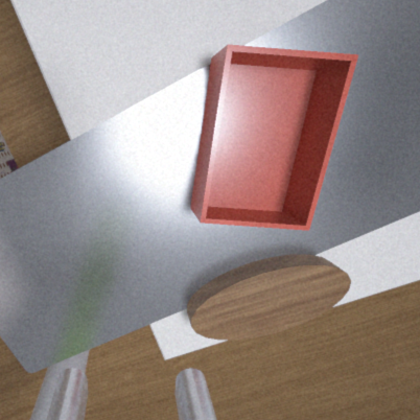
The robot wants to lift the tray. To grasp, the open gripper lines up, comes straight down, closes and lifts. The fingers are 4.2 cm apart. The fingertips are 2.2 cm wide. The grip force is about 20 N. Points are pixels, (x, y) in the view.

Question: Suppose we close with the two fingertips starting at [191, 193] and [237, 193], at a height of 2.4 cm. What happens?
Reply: It's held firmly, and lifts cleanly.
